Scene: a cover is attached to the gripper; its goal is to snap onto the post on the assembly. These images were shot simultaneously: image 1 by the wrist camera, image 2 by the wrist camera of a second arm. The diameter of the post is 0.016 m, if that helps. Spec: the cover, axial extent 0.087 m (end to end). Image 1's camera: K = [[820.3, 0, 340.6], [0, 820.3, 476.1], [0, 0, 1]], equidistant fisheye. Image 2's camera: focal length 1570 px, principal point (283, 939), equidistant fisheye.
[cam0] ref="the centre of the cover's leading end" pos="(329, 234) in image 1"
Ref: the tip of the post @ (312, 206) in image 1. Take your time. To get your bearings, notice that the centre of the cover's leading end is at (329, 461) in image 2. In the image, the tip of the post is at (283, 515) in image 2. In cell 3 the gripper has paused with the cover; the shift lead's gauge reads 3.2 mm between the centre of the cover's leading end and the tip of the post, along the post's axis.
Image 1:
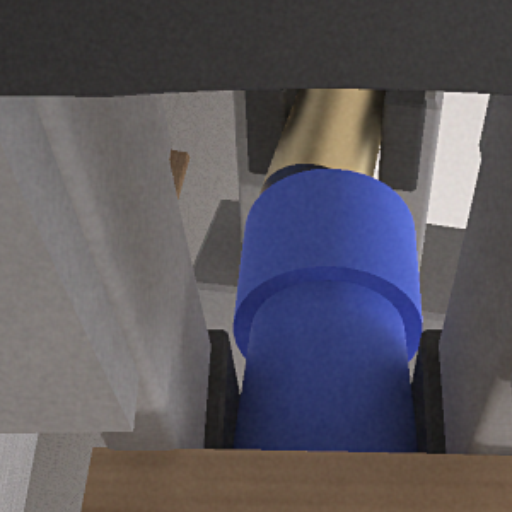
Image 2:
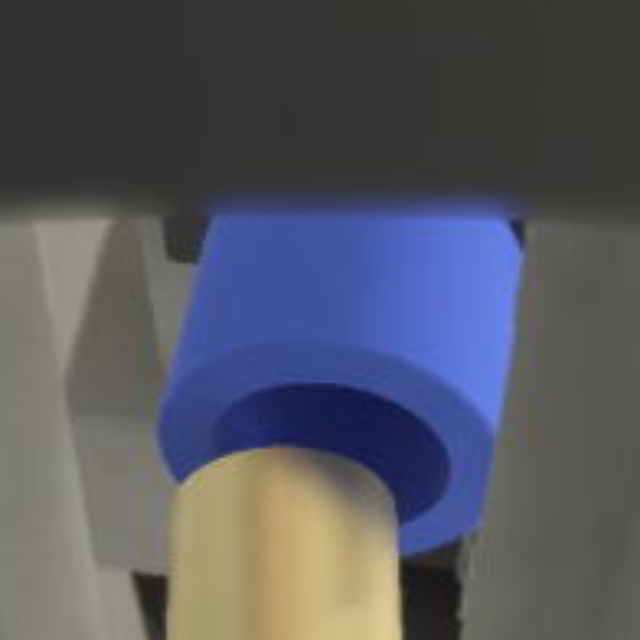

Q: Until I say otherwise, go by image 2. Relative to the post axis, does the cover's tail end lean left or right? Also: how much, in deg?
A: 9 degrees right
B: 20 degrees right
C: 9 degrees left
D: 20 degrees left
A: A
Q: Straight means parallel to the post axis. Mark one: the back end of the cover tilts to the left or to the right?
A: right
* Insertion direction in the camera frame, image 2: [0.00, 0.94, -0.35]
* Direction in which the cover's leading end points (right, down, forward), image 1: [0.01, -0.86, 0.52]
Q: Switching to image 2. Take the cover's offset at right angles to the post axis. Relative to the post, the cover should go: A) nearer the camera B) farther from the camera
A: B
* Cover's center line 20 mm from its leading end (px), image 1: (327, 335)
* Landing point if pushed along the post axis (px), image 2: (330, 496)
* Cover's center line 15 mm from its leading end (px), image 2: (356, 311)
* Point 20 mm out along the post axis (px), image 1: (285, 300)
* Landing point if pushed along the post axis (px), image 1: (333, 220)
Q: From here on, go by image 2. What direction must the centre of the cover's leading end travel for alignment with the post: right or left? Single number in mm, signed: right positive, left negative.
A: -3.3
